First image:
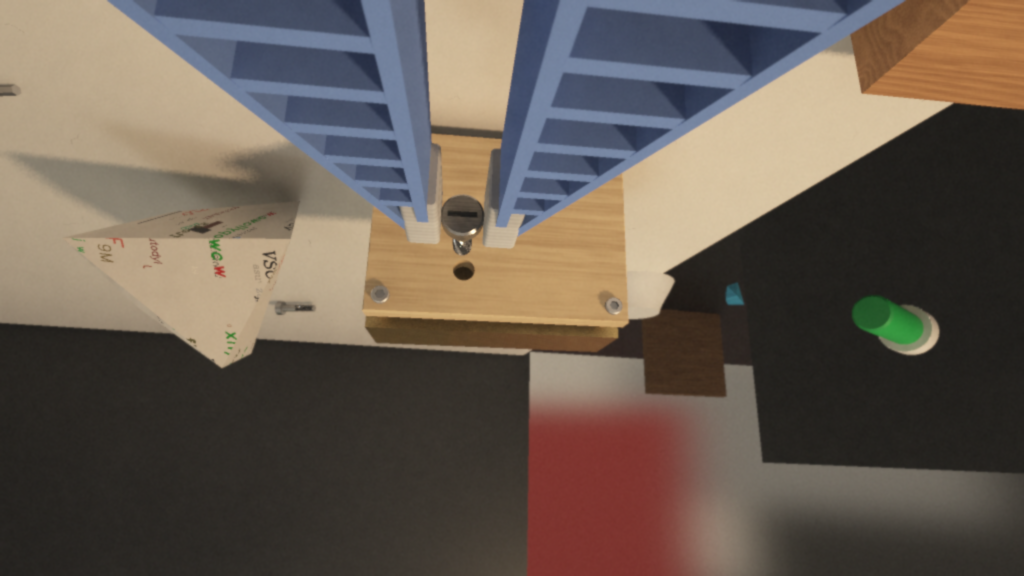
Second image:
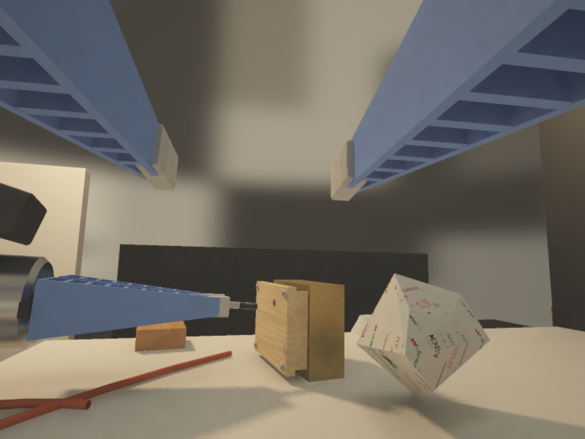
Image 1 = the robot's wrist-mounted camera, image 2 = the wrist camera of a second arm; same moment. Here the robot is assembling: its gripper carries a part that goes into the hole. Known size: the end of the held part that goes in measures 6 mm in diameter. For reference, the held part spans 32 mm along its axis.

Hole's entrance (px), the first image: (463, 270)
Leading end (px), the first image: (462, 246)
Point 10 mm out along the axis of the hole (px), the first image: (464, 260)
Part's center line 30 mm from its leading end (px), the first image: (462, 216)
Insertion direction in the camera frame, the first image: [-0.12, 0.28, 0.95]
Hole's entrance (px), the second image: (274, 303)
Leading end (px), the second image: (256, 306)
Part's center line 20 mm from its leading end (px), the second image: (233, 305)
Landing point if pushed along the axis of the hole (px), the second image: (274, 306)
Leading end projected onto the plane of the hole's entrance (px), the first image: (461, 263)

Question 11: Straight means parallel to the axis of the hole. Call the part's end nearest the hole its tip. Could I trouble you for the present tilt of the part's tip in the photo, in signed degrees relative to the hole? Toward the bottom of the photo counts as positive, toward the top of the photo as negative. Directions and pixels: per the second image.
+5°

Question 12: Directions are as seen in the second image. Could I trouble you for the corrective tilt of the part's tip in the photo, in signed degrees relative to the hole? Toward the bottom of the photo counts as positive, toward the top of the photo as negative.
-5°

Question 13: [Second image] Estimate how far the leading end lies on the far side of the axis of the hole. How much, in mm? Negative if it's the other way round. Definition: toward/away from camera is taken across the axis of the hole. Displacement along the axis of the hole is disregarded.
-1

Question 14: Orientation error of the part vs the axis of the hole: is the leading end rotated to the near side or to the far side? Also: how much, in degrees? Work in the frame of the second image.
Far side, 1°

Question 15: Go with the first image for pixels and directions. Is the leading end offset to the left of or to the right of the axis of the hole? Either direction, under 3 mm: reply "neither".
neither

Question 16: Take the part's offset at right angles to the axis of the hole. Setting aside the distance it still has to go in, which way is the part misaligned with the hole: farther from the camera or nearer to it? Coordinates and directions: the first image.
Farther

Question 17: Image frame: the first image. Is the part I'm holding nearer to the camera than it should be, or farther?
It's farther than it should be.
